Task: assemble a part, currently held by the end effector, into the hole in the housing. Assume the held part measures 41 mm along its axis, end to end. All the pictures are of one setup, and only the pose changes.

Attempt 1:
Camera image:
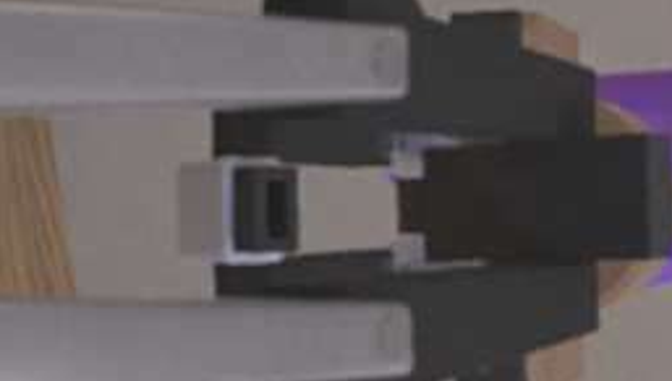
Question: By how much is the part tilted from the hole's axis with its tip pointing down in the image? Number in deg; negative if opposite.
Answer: 1
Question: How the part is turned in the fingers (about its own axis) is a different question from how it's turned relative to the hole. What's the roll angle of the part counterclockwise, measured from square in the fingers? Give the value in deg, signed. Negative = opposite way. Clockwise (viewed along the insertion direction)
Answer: 0
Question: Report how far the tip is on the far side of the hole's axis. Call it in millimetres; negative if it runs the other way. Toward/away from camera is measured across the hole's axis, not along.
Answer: 3

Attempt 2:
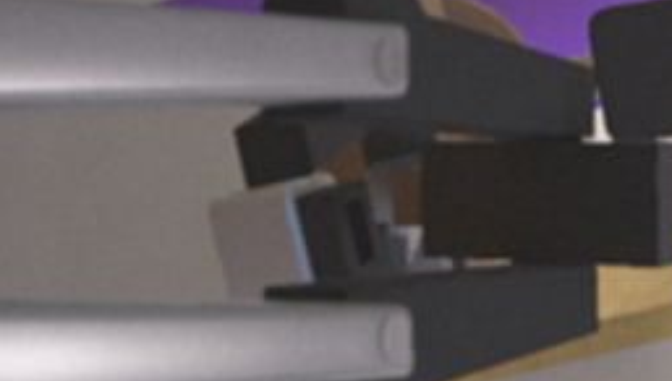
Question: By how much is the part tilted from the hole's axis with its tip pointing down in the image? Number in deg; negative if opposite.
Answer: -7
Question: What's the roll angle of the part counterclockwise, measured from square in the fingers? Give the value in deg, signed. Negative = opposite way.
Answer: 4
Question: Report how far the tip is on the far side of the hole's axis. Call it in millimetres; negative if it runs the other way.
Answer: 1
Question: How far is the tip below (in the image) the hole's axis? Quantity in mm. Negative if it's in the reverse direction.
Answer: -4

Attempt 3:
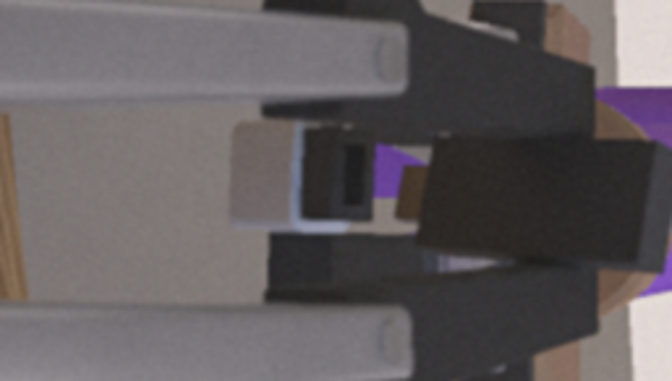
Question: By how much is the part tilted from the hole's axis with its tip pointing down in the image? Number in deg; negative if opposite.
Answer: -2
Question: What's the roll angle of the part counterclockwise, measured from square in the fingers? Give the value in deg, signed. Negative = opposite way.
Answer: -14
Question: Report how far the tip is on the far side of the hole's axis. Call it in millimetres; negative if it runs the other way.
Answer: 2
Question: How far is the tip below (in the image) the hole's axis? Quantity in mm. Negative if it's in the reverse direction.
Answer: 3

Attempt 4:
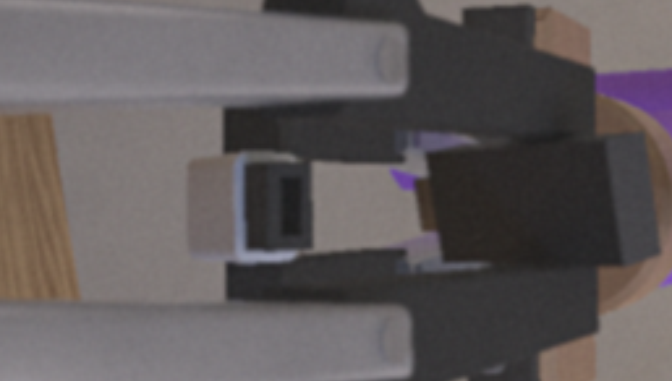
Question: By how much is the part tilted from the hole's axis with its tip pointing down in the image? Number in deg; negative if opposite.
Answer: 0
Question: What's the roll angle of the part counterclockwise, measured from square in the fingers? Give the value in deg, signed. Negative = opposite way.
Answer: 11
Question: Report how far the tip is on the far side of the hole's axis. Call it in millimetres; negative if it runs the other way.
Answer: 9

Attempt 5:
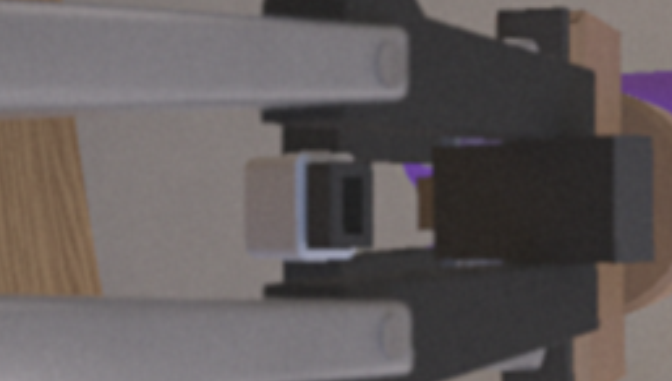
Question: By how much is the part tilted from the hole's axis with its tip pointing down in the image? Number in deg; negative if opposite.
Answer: 0
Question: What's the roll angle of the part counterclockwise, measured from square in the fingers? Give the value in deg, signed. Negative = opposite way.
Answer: 0
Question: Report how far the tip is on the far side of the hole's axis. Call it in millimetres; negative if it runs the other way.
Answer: 0
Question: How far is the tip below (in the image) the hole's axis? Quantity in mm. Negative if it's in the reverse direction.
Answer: 0

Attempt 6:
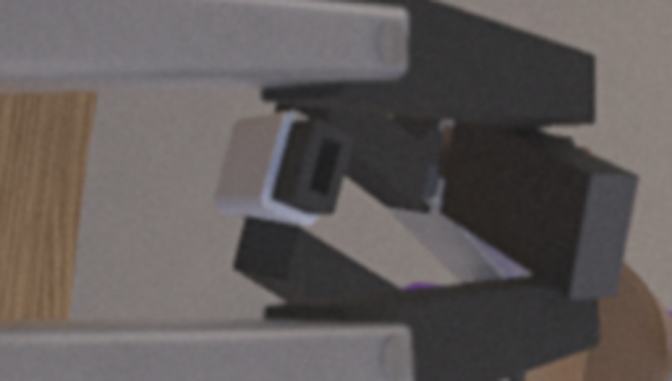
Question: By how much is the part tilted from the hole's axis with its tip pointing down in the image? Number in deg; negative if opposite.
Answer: -17
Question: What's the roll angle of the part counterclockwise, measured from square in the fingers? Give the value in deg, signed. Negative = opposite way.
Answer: -2
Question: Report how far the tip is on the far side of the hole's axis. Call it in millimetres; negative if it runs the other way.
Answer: 4
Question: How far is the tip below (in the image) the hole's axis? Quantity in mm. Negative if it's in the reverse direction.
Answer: -1

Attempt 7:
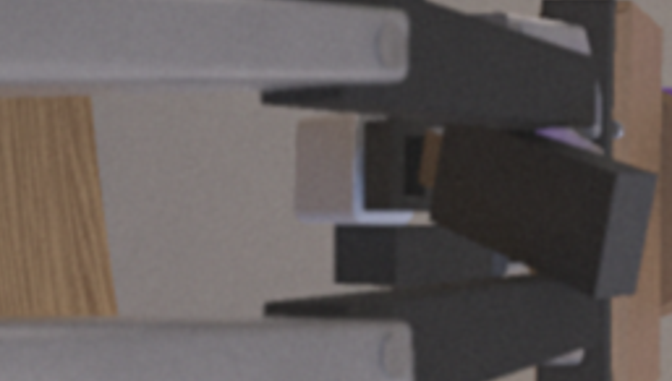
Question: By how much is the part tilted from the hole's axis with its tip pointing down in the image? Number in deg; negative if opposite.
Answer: -16
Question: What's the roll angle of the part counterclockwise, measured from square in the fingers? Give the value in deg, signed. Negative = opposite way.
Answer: 0
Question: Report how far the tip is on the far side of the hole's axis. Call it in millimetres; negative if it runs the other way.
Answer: -1
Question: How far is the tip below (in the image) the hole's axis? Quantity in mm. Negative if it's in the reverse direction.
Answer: -1

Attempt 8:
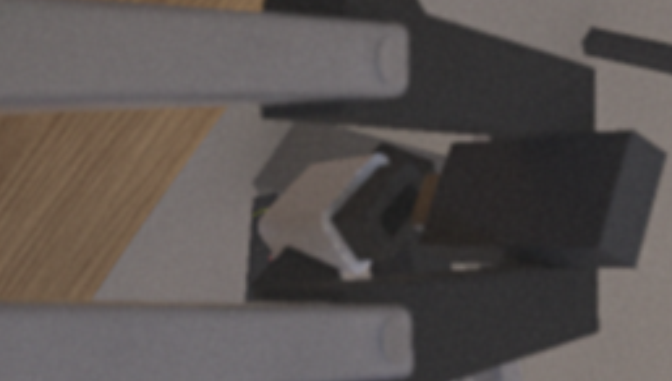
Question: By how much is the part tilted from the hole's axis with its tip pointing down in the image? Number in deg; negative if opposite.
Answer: -3
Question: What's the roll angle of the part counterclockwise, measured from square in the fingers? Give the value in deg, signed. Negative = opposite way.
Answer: -24
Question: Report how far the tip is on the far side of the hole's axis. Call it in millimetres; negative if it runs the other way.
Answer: 0
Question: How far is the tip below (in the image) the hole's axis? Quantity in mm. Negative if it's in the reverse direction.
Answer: 0
